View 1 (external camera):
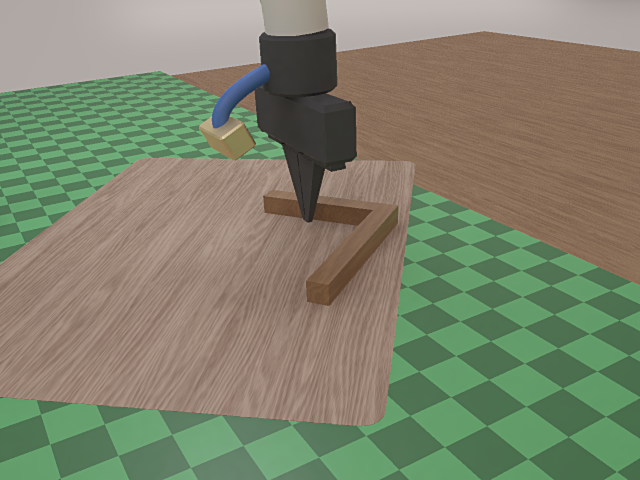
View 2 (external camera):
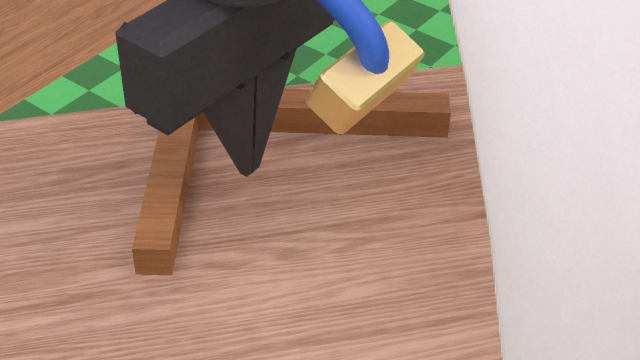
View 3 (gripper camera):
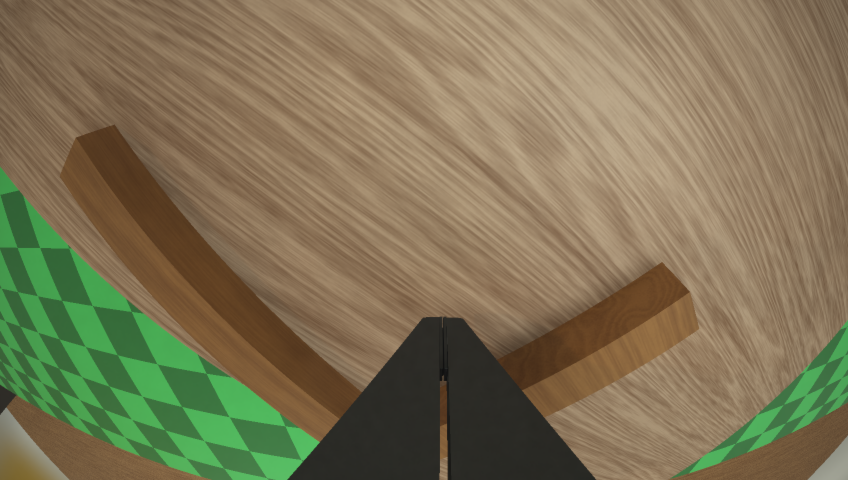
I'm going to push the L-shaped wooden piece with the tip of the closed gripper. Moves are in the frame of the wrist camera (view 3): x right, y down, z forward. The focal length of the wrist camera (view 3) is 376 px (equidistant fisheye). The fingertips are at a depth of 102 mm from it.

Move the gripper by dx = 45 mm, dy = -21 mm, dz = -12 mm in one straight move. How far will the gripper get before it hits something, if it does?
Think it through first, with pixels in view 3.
Path of the gripper's tip: (442, 322) to (614, 247)
Height above the table: 14 mm to 14 mm
Nothing is in the way.
Answer: All the way

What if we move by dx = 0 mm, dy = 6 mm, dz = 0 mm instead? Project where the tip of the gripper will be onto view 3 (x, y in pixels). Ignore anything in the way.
(442, 342)
